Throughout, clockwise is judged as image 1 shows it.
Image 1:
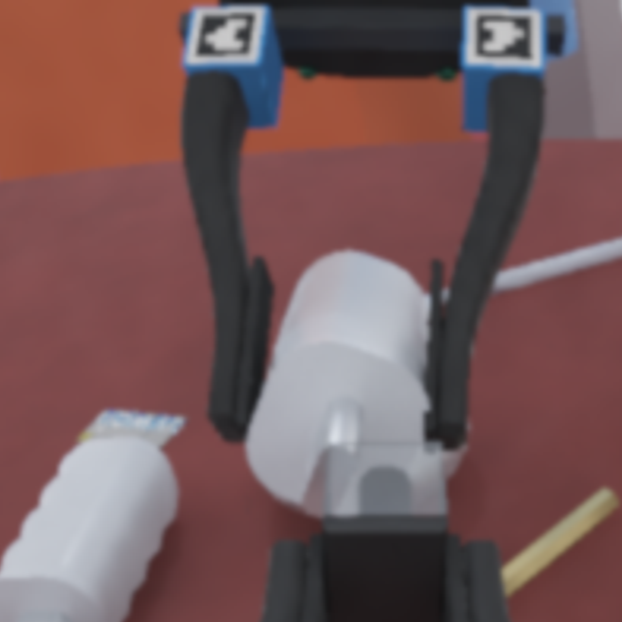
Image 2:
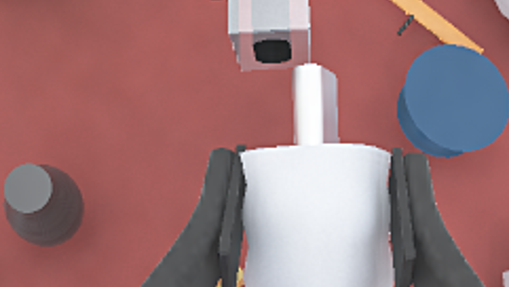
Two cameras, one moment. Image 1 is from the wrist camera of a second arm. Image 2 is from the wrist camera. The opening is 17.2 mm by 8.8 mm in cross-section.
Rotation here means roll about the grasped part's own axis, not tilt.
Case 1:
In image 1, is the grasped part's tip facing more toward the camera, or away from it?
toward
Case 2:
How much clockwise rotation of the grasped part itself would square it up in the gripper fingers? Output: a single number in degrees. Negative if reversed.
-21.4
